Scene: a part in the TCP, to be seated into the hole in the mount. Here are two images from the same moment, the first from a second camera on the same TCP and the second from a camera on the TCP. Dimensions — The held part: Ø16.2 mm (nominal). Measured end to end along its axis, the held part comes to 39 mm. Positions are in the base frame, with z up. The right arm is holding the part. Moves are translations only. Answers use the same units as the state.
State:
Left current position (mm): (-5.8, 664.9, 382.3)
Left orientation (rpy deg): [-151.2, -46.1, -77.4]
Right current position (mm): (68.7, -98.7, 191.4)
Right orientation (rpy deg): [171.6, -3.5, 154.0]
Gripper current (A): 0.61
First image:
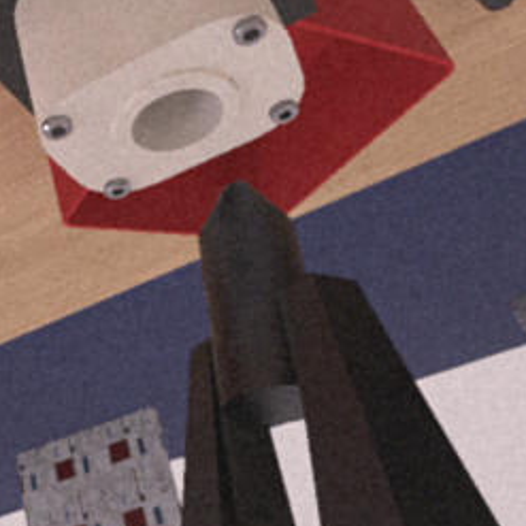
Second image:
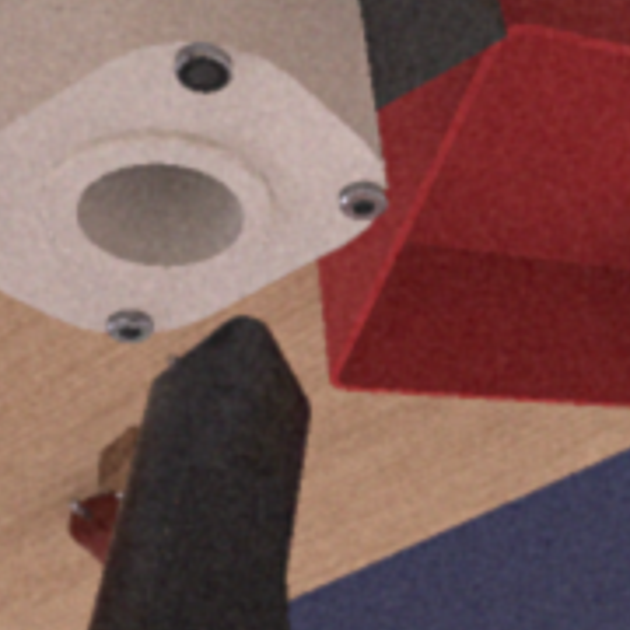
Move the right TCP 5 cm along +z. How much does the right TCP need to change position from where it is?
(0.0, 0.0, 50.0)
